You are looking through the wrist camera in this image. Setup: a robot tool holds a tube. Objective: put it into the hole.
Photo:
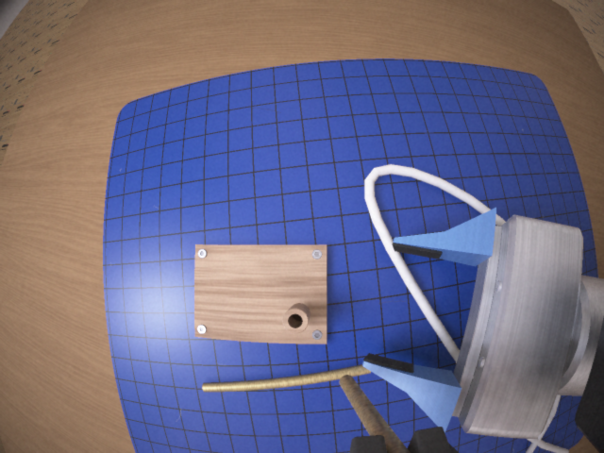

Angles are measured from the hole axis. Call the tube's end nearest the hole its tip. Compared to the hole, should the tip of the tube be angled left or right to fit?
Right.

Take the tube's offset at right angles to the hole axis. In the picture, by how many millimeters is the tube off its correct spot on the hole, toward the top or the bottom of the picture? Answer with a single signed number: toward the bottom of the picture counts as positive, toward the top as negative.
+25.0 mm

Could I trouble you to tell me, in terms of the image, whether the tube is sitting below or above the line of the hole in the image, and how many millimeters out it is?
Below, 25.0 mm

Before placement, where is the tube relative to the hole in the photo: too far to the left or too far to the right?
It's too far to the right.

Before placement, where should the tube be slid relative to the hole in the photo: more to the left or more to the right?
It should be slid more to the left.

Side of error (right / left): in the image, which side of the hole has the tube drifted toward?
Right
